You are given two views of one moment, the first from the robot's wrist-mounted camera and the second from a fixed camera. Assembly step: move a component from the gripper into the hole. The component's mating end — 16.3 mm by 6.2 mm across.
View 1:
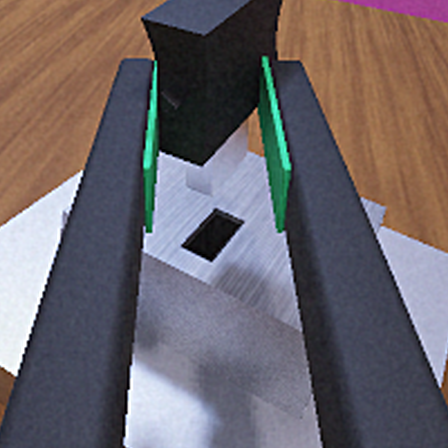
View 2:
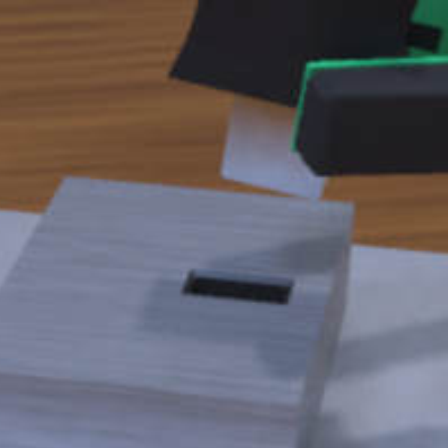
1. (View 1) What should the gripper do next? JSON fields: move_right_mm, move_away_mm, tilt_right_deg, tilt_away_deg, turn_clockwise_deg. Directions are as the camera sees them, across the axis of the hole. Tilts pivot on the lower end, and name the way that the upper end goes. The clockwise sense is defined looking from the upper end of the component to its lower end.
{"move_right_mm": 2.0, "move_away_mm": 5.1, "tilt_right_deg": 7, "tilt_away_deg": 7, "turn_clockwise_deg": -1}
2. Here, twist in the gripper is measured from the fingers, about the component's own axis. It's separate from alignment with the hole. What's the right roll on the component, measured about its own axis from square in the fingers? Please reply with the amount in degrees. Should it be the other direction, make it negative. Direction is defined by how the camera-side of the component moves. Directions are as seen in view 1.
-30
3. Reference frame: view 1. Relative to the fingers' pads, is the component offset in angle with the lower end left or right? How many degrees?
0 deg
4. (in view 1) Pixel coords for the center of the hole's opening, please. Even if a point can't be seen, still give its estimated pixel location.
(213, 233)
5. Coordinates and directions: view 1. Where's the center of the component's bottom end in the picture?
(217, 172)
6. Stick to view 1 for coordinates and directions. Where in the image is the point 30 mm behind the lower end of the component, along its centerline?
(221, 50)
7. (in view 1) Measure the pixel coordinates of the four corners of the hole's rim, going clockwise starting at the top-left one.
(217, 210), (240, 221), (210, 258), (184, 246)
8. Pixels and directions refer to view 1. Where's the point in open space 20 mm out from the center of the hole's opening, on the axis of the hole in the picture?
(228, 162)
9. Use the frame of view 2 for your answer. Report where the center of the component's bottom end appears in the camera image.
(273, 179)
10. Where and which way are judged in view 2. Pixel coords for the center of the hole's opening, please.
(238, 286)
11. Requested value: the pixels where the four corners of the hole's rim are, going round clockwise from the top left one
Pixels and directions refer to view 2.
(195, 271), (289, 281), (283, 301), (186, 291)
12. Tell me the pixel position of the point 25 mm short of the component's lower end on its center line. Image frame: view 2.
(302, 28)
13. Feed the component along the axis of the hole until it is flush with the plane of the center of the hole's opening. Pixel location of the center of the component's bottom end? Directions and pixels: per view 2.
(269, 290)
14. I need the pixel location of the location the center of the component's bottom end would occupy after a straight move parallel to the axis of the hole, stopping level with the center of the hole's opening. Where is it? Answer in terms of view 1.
(202, 245)
